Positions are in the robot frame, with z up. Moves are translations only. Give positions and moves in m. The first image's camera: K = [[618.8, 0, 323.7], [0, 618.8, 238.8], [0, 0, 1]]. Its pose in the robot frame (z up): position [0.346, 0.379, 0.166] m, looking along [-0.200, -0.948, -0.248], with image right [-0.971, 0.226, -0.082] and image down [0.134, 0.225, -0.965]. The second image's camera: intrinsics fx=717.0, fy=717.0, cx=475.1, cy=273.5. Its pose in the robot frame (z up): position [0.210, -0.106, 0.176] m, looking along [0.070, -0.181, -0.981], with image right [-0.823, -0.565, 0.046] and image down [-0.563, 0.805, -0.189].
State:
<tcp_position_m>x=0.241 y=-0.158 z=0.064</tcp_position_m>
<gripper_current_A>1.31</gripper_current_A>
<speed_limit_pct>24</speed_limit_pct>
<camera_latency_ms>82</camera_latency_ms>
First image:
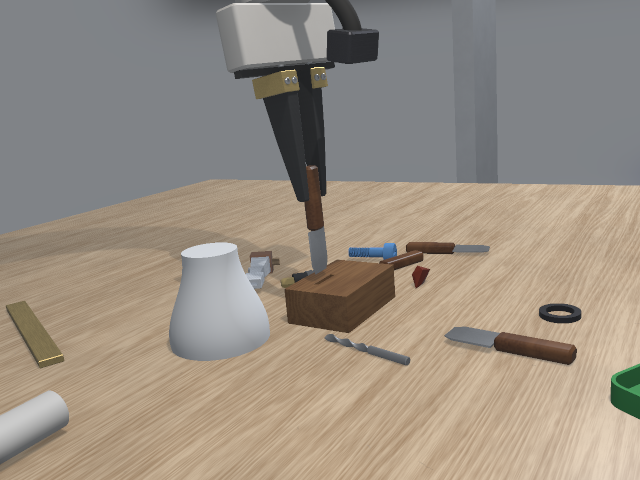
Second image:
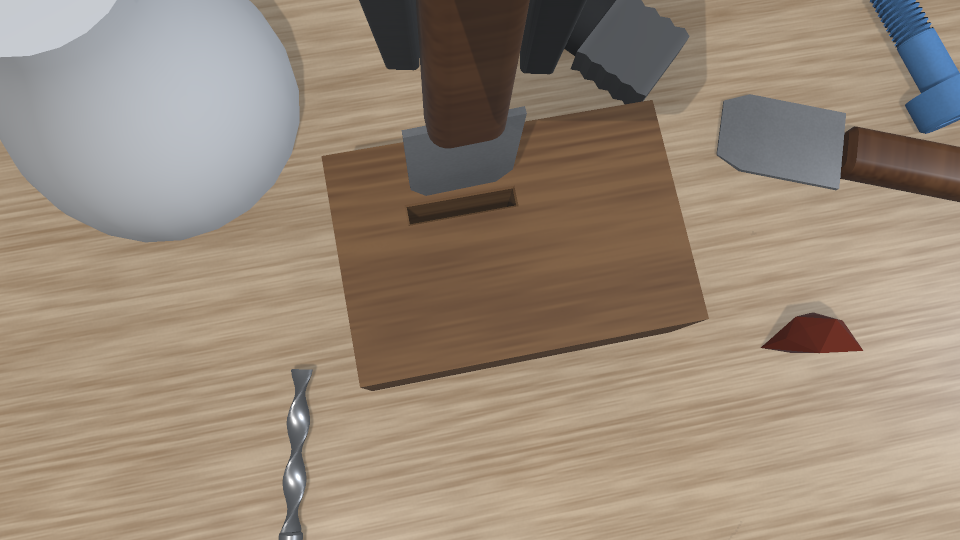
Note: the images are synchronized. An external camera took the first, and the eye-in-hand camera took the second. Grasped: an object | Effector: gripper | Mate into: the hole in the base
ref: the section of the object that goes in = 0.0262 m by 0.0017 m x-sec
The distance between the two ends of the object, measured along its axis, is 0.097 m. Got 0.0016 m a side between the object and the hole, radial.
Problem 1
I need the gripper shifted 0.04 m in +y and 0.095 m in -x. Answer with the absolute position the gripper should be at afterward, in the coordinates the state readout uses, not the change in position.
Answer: x=0.146 y=-0.118 z=0.064

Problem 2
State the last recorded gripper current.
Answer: 1.31 A
